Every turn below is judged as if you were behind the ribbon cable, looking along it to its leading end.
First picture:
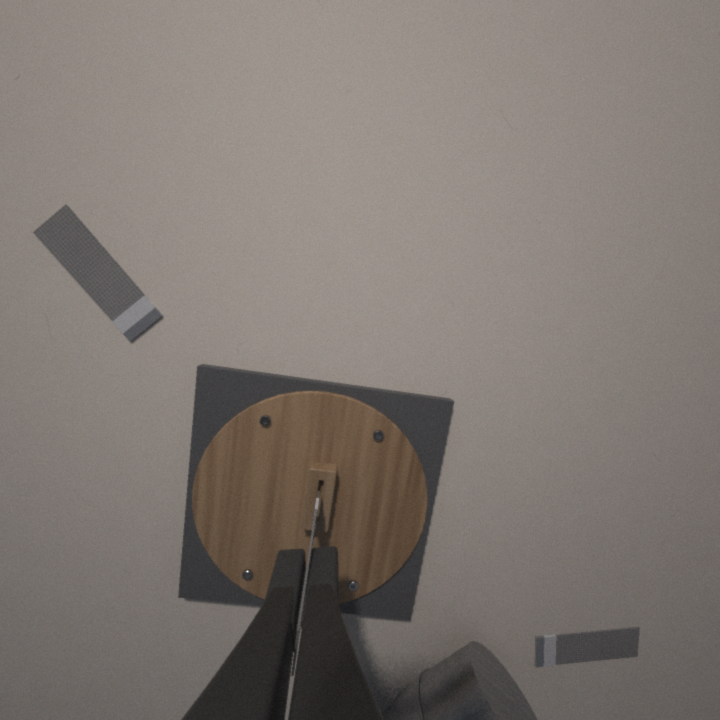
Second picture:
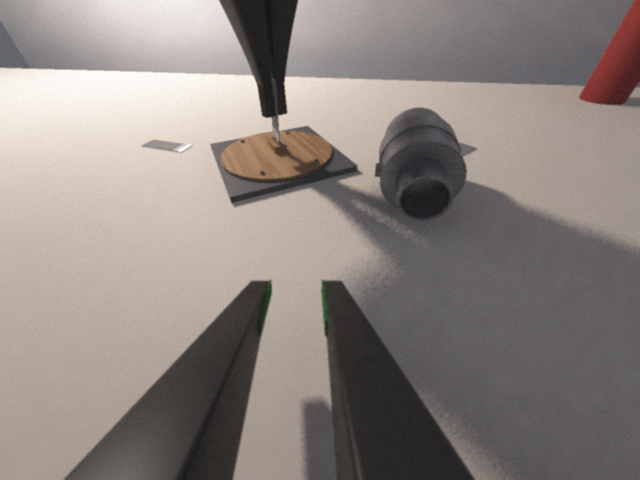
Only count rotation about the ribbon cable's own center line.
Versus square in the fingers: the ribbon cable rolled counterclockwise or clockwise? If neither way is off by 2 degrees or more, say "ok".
Clockwise
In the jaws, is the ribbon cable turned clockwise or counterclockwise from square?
Clockwise
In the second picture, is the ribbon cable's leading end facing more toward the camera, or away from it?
Away
